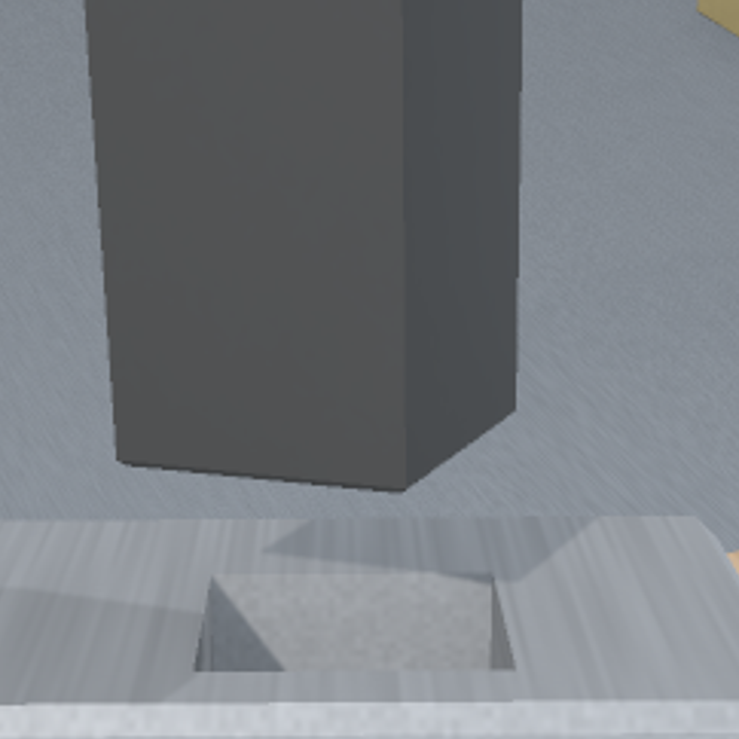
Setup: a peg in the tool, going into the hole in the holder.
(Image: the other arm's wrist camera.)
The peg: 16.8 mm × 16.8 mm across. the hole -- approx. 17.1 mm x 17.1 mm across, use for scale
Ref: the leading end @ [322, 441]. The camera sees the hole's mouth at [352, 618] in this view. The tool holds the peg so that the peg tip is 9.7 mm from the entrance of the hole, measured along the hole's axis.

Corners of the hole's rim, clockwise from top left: [211, 574], [492, 572], [516, 669], [193, 671]
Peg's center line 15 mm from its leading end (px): [315, 160]
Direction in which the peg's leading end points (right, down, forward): [0.03, 0.90, 0.43]
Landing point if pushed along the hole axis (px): [324, 607]
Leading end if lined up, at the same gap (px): [352, 449]
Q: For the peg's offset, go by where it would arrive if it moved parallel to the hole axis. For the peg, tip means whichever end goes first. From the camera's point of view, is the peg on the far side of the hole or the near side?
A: The far side
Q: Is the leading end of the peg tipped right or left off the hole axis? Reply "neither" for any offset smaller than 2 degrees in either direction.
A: neither
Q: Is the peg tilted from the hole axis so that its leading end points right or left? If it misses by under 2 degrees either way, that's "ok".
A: ok
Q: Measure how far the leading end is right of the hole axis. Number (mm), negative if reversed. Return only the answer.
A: -1.6
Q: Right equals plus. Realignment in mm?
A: 1.6 mm
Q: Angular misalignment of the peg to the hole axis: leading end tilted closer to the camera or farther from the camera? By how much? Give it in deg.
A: 1 degree farther
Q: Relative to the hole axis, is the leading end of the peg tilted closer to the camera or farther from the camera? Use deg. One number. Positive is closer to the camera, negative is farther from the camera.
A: -1
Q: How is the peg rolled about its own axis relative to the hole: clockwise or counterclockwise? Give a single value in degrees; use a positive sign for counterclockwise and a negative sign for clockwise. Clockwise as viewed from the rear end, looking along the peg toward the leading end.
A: -24
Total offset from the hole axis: 2.6 mm
